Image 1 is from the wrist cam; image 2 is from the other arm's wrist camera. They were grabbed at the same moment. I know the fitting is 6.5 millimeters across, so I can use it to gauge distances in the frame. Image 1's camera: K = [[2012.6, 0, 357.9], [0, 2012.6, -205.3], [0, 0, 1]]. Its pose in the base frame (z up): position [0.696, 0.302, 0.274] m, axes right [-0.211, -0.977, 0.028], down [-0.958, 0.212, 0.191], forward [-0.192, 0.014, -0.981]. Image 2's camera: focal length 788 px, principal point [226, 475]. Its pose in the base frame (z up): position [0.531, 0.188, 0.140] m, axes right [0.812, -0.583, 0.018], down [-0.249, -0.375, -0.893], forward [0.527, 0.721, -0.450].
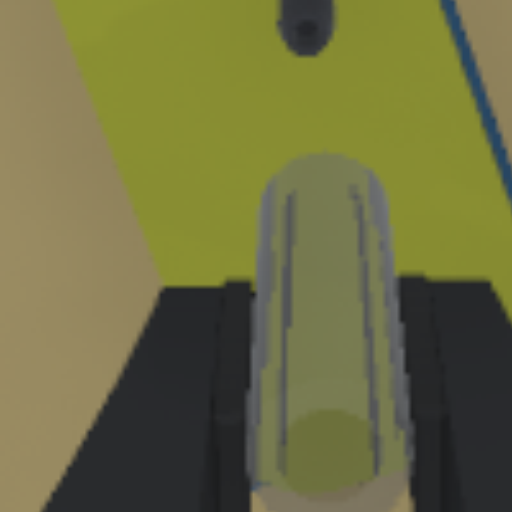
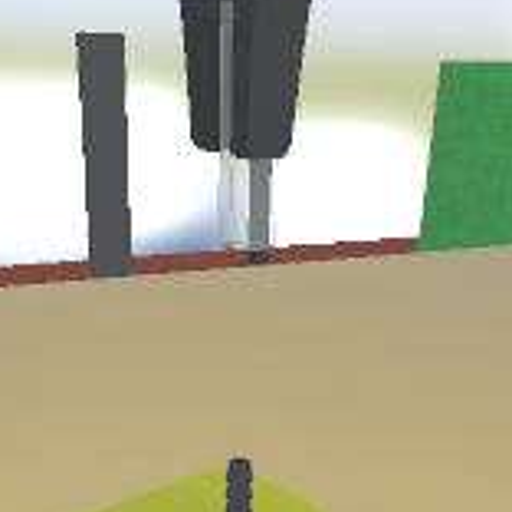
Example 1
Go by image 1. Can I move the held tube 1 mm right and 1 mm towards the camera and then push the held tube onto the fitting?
Not yet. That move goes the wrong way. Move the held tube 1 mm left and 1 mm towards the camera. Then guide it straight on.
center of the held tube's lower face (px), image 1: [324, 212]
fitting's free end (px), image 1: [306, 35]
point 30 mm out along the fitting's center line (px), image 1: [307, 131]
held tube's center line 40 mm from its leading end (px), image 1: [329, 447]
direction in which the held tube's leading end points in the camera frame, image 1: [-0.03, -0.19, 0.98]
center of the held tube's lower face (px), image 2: [246, 245]
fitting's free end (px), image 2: [239, 462]
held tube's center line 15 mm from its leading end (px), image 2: [248, 164]
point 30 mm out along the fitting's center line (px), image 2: [243, 333]
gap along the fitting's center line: 48 mm
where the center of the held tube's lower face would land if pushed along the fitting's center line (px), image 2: [240, 464]
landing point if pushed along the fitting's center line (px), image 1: [319, 39]
